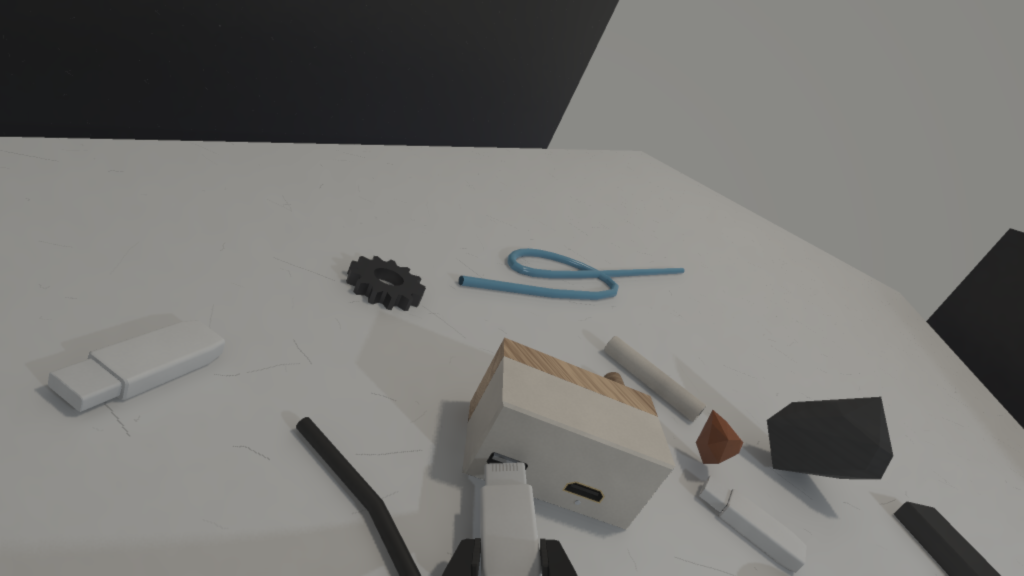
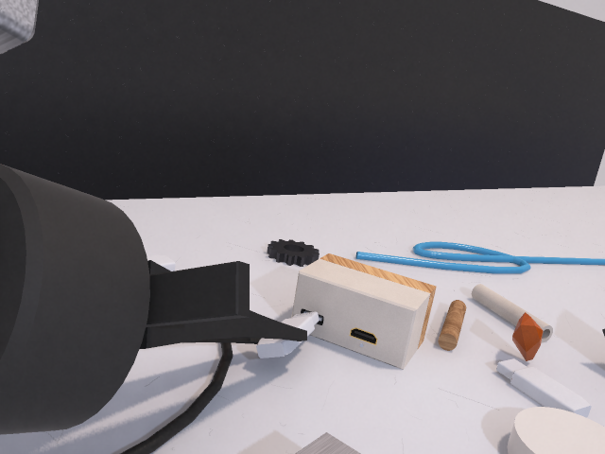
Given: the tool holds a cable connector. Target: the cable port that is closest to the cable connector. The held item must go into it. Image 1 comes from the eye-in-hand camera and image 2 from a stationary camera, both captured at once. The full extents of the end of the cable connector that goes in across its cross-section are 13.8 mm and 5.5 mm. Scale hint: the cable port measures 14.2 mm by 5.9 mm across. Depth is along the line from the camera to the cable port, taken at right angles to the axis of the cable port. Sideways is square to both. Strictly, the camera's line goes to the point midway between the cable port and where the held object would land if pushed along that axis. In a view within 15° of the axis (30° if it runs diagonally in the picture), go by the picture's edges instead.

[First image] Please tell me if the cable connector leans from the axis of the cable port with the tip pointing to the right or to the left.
Left
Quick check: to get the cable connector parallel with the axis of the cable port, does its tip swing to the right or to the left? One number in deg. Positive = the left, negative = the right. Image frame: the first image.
-4
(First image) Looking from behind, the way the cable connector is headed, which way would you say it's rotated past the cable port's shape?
Counterclockwise.
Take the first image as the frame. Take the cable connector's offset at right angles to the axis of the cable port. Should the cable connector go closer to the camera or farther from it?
Farther
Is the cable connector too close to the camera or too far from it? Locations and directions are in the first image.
Too close
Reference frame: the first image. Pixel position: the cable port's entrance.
[507, 463]
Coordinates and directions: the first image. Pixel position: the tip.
[504, 468]
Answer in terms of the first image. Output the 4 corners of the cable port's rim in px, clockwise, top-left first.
[492, 451], [529, 464], [522, 476], [485, 463]
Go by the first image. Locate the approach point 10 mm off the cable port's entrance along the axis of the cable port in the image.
[507, 485]
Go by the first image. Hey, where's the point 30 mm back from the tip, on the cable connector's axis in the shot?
[509, 542]
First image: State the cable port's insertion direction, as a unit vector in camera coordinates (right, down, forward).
[0.00, -0.43, 0.90]
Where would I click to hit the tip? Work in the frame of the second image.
[307, 317]
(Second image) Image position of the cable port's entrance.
[311, 317]
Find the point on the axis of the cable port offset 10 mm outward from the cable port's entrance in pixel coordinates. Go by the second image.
[303, 323]
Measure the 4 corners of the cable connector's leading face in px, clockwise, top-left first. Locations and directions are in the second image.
[294, 314], [317, 311], [319, 321], [297, 323]
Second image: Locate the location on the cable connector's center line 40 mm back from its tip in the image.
[276, 345]
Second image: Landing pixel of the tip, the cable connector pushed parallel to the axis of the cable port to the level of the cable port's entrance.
[309, 315]
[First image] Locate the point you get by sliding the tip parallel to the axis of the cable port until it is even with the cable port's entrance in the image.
[504, 461]
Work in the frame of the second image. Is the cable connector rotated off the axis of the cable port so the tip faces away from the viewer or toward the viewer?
Away
